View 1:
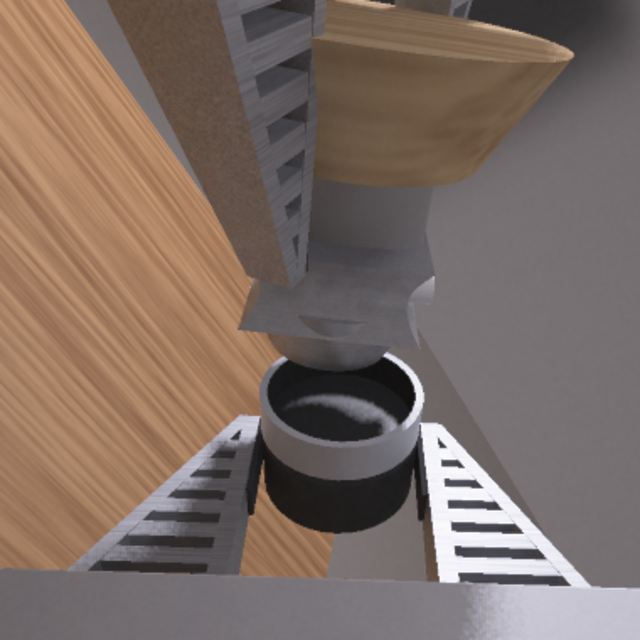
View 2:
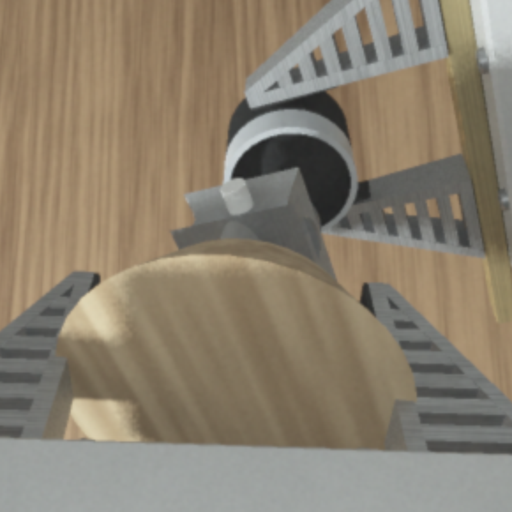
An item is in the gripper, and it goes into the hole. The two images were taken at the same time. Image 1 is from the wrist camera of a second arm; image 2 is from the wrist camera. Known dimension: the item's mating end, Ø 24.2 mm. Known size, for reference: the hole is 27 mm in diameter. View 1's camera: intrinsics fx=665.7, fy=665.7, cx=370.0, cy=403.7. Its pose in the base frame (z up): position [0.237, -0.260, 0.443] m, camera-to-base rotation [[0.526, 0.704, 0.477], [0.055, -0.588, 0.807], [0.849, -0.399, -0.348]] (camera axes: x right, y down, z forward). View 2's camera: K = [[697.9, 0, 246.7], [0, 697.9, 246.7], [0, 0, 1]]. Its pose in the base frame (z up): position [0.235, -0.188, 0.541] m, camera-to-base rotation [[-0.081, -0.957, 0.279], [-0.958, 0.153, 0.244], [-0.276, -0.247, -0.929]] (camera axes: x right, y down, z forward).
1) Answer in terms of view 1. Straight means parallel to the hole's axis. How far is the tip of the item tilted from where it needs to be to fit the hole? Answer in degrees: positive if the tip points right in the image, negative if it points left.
-4°
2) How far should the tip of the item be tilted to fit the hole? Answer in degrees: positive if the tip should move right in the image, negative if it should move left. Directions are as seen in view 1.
+4°
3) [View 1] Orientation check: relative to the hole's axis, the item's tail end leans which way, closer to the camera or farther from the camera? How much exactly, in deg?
farther, 5°
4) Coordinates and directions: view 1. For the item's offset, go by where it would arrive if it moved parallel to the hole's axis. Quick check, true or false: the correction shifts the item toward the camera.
True
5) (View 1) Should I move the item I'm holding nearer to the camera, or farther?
I should move it nearer.
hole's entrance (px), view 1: [342, 390]
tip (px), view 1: [328, 339]
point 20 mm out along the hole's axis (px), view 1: [346, 295]
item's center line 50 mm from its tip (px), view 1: [363, 28]
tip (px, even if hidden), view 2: [266, 221]
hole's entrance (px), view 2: [290, 186]
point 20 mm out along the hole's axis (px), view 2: [293, 242]
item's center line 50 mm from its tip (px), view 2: [232, 393]
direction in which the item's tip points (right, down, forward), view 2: [0.13, -0.59, 0.80]
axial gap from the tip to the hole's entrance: 6.6 mm
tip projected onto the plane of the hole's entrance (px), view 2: [266, 204]
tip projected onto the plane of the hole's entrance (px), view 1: [327, 367]
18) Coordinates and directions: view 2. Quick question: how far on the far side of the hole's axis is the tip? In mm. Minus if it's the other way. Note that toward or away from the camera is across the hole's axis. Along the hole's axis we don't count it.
4.6
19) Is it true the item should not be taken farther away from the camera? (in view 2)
Yes
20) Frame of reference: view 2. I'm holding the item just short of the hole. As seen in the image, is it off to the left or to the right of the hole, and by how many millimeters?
To the left, 5.4 mm
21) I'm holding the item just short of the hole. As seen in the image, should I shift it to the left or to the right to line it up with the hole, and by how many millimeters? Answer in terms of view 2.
To the right, 5.4 mm
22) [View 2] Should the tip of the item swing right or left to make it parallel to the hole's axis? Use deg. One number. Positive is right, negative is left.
-6
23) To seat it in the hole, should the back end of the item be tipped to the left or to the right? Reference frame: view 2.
right
